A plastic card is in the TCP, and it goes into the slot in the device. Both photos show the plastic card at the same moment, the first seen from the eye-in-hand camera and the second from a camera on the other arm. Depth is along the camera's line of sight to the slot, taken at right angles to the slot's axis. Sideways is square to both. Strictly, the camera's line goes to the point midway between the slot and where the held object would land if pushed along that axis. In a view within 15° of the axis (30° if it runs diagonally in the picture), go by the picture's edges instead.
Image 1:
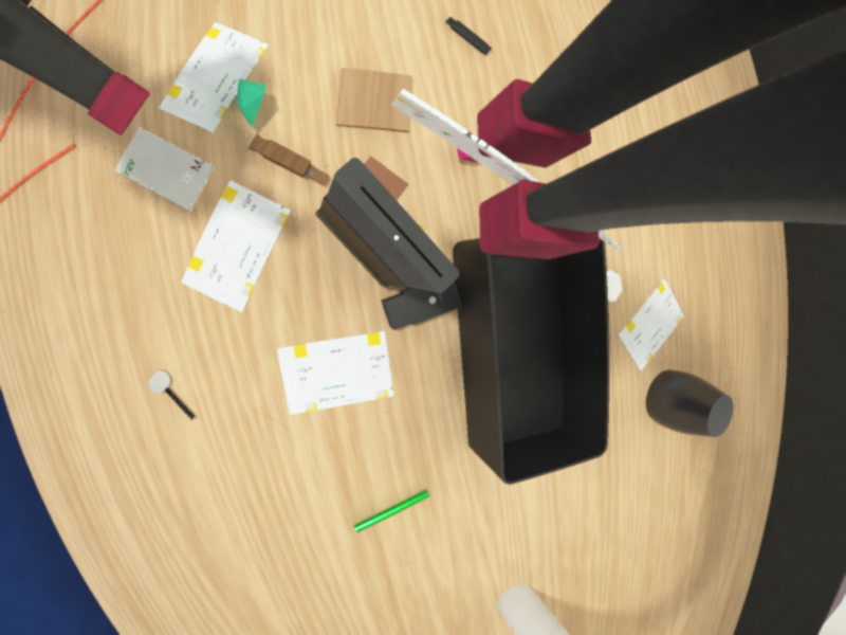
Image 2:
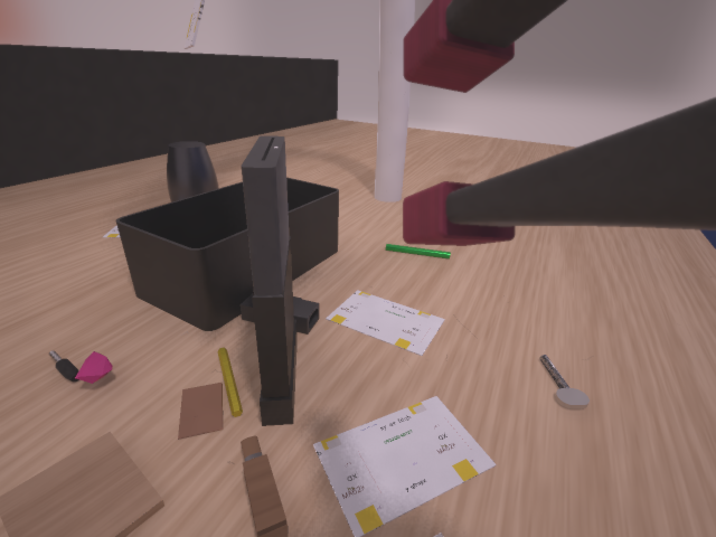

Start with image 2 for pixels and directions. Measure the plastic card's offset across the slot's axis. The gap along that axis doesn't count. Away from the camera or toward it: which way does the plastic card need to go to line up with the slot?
away

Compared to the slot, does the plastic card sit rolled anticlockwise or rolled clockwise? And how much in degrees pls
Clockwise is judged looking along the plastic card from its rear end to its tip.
18° anticlockwise

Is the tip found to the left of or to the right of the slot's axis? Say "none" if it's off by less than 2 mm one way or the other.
left

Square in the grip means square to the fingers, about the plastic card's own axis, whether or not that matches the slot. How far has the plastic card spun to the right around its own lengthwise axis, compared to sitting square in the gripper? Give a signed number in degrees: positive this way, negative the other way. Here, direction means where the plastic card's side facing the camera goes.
-30

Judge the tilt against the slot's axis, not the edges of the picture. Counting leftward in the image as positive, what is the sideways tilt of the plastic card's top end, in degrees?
-21°

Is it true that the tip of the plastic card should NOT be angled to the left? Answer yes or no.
yes

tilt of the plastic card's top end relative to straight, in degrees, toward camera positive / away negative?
-4°

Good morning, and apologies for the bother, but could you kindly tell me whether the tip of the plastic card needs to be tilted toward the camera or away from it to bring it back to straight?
Away
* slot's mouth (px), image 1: (402, 232)
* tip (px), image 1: (453, 144)
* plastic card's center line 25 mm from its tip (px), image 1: (466, 148)
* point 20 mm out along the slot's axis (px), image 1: (412, 228)
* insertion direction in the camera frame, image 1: [-0.28, -0.12, 0.95]
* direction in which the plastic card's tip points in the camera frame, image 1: [-0.11, -0.44, 0.89]
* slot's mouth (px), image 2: (268, 147)
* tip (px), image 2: (188, 47)
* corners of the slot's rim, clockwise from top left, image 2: (271, 138), (274, 138), (265, 160), (261, 160)
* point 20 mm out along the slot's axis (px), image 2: (265, 104)
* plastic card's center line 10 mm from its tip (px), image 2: (194, 21)
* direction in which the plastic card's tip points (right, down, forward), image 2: [-0.36, 0.89, 0.29]
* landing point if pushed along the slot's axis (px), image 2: (203, 153)
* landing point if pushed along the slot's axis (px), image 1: (423, 167)

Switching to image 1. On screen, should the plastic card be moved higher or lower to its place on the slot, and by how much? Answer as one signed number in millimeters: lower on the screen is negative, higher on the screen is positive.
-20.7 mm

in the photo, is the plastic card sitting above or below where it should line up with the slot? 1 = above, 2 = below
1

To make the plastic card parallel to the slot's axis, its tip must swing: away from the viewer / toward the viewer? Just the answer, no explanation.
toward

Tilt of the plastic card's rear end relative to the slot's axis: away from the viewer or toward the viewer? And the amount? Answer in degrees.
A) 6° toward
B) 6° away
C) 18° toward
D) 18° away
C

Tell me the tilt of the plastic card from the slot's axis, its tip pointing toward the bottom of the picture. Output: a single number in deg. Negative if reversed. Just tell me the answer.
-11
